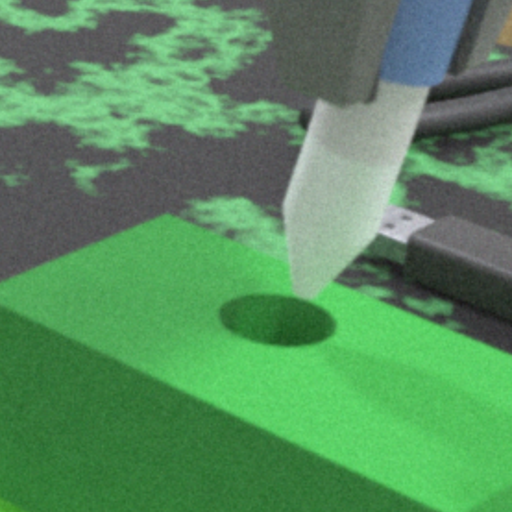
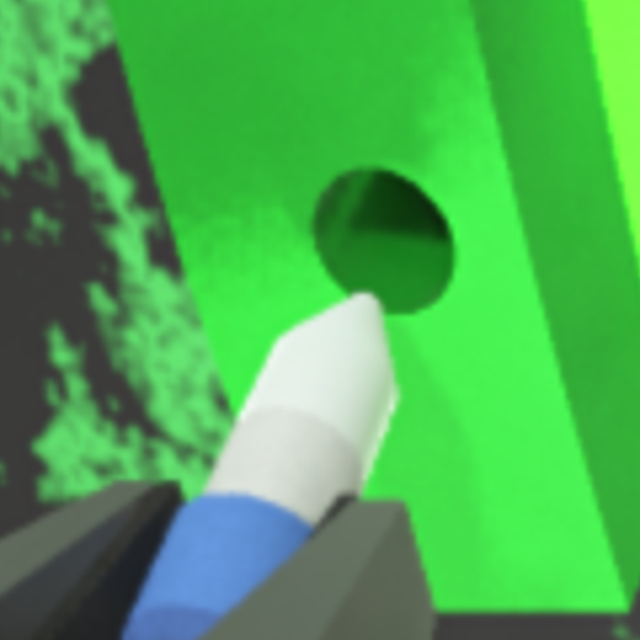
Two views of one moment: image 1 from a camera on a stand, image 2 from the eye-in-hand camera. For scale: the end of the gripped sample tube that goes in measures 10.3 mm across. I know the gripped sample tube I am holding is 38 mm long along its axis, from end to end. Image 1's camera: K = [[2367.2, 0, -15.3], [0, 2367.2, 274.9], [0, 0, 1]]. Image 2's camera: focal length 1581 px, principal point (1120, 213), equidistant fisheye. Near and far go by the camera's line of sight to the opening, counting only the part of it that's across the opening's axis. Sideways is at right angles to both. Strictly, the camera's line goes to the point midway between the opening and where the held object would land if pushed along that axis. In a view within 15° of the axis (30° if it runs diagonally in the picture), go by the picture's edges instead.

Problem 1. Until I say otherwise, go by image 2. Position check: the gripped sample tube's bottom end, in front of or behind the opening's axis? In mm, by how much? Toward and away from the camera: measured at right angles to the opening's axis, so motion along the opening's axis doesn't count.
2 mm behind
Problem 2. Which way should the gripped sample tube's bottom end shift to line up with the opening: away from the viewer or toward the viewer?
toward
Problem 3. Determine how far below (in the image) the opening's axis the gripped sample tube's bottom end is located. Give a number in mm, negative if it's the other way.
+2
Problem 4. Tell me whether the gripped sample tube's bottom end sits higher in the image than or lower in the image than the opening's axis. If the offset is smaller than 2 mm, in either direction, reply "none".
lower
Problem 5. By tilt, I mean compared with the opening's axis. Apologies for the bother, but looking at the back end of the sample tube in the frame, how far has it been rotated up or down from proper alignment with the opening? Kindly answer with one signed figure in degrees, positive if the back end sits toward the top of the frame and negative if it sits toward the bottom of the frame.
-11°
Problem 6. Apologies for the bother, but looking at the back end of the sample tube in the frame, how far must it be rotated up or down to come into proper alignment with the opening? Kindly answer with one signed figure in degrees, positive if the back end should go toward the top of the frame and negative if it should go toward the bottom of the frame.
+11°
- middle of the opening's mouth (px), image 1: (277, 319)
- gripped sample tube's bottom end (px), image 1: (304, 292)
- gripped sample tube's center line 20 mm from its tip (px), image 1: (360, 130)
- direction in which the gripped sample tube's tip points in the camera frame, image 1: [-0.23, 0.85, 0.47]
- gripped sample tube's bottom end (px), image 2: (365, 306)
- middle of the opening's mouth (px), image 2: (382, 242)
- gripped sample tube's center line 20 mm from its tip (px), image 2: (291, 476)
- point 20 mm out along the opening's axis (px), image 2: (272, 363)
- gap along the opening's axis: 5 mm
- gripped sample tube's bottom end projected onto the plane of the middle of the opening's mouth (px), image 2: (388, 279)
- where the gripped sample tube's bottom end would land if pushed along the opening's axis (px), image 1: (299, 331)
